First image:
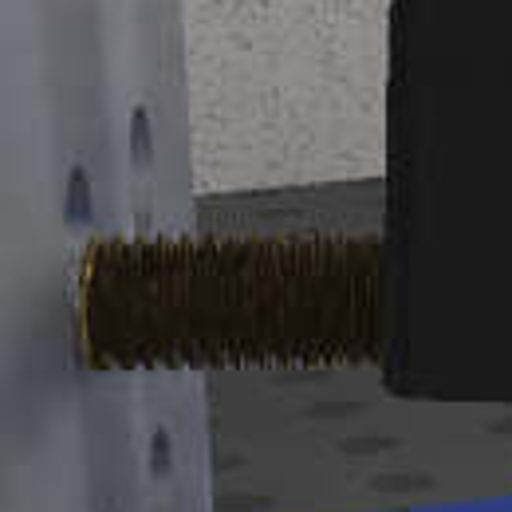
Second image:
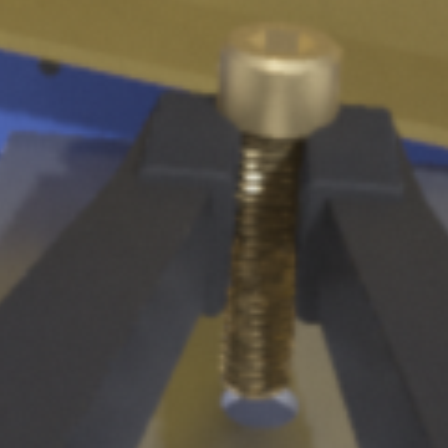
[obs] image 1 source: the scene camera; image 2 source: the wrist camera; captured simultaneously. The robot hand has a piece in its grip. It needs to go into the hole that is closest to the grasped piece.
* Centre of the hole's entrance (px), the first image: x=79, y=239
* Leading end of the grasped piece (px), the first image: x=90, y=303
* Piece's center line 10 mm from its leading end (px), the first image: x=268, y=300
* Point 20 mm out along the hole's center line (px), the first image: x=436, y=224
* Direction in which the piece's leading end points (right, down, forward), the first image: [-1.00, 0.02, 0.03]
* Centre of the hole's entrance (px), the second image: x=260, y=404
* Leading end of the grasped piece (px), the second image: x=254, y=380
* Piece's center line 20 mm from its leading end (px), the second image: x=268, y=216
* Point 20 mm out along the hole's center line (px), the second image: x=273, y=240
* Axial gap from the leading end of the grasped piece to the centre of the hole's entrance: 0.2 mm
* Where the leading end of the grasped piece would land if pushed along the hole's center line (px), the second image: x=254, y=382
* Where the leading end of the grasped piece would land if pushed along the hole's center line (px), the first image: x=86, y=303
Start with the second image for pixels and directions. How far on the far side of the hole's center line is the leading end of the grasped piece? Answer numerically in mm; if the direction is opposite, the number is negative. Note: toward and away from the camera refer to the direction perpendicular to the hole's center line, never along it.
3.8
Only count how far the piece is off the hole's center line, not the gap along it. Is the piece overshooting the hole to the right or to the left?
left
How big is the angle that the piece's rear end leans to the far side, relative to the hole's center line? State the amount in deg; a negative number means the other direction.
1
